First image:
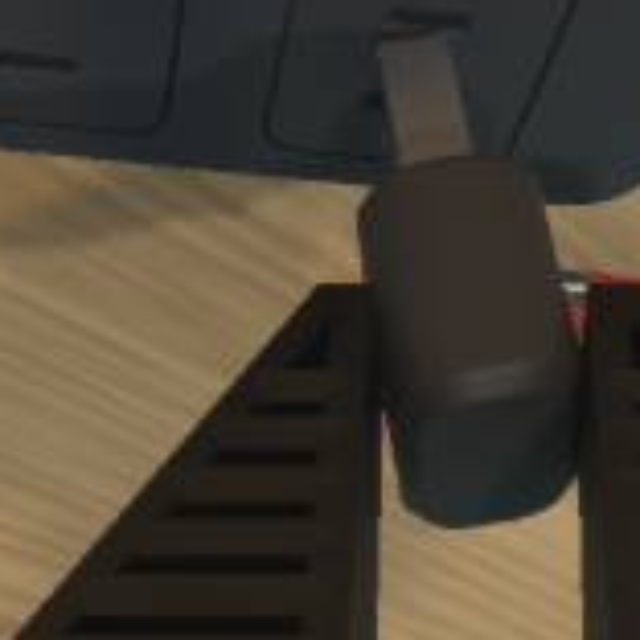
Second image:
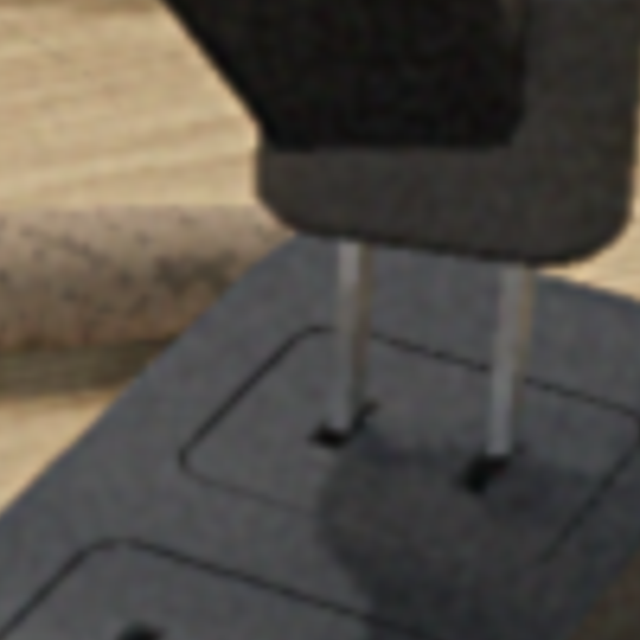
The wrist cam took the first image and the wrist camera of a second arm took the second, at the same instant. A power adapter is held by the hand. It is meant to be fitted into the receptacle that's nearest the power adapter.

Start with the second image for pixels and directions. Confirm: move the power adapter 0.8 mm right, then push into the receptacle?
No. That move goes the wrong way. Tilt the power adapter's rear end 8 degrees towards the camera, pivoting on its tip. Turn it 13 degrees clockwise, as seen from its rear end. Move the power adapter 0.8 mm left. Then push it straight in.
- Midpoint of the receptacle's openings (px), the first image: (413, 65)
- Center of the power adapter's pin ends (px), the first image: (412, 84)
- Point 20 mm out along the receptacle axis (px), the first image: (419, 243)
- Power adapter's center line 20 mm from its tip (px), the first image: (451, 261)
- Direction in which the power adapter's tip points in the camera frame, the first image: [-0.19, -0.88, 0.44]
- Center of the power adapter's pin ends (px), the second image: (425, 429)
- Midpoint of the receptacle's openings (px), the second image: (414, 443)
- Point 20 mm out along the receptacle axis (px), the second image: (423, 224)
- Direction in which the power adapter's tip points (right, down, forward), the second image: [-0.03, 0.85, 0.52]
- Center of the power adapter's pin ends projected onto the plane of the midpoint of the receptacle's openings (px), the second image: (424, 446)
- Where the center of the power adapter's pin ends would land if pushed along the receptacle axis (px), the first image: (412, 70)
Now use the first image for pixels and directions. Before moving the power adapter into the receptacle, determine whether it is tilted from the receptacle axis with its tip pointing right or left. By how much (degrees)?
8 degrees left
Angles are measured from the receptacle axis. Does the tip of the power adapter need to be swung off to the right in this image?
Yes.
